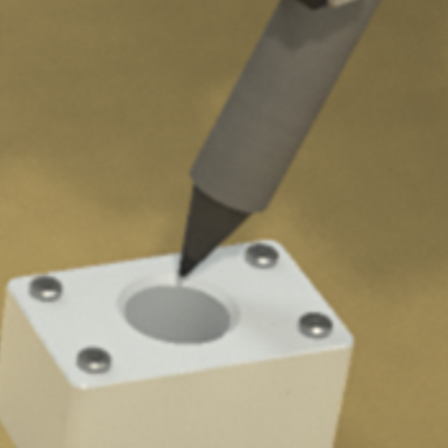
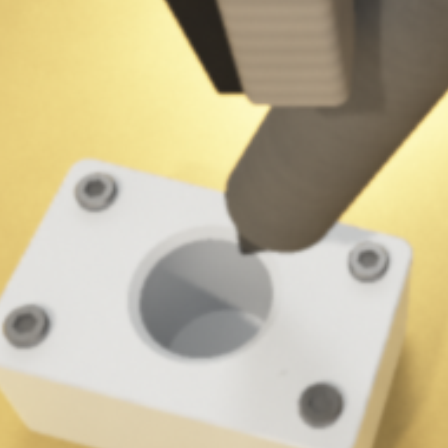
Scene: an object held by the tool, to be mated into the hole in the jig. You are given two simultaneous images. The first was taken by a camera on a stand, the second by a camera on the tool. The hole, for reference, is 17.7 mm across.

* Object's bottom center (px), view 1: [181, 275]
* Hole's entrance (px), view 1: [178, 308]
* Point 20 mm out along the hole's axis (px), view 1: [194, 207]
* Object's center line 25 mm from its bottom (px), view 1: [249, 149]
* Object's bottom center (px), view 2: [244, 250]
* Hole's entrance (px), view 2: [205, 292]
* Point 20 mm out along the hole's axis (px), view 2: [187, 217]
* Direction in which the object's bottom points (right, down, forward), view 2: [-0.42, 0.46, 0.79]
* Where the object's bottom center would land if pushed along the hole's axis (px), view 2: [245, 256]
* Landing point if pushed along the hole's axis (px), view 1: [180, 284]
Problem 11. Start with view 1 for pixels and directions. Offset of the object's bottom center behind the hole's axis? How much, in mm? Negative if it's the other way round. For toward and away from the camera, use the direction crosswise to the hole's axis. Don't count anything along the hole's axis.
7.2
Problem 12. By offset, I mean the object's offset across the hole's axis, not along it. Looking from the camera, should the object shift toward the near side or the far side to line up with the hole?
Near side
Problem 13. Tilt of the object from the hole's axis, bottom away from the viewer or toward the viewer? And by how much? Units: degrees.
11 deg toward
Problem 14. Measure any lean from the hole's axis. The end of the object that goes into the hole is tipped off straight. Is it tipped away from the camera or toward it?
toward
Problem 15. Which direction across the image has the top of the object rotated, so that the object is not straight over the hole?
Right
